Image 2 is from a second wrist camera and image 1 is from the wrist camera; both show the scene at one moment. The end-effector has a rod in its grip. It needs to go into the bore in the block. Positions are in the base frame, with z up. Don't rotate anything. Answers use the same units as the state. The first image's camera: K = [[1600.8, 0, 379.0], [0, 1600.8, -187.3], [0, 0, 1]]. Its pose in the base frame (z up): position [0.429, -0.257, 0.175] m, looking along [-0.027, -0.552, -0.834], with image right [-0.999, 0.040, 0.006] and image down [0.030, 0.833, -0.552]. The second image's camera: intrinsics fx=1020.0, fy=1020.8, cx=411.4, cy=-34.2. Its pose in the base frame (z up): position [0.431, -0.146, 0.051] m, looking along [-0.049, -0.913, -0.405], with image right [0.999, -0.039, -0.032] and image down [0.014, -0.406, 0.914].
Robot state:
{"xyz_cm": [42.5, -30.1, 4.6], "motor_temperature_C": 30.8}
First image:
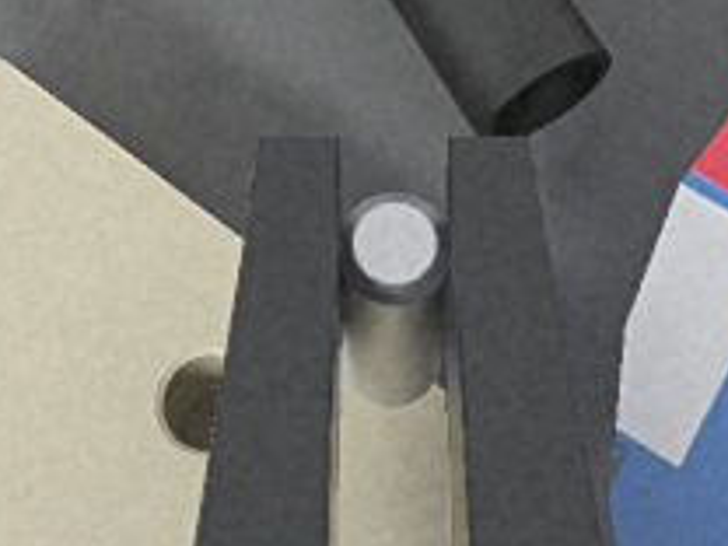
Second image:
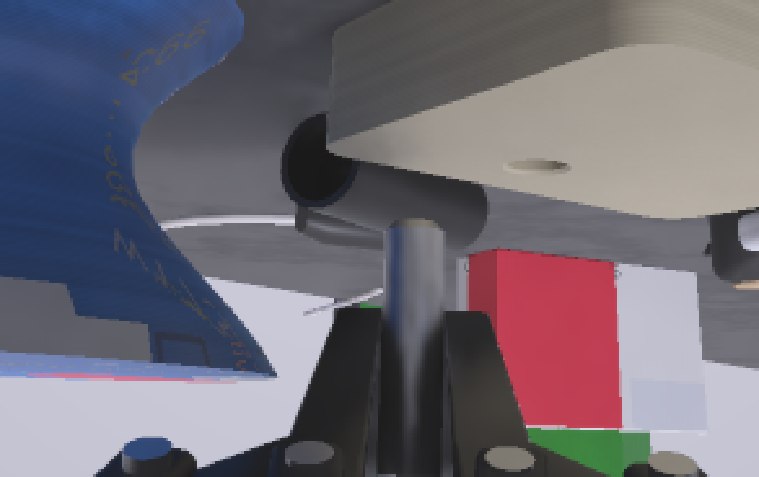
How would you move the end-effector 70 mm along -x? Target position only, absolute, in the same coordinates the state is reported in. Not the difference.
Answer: [35.5, -30.1, 4.6]
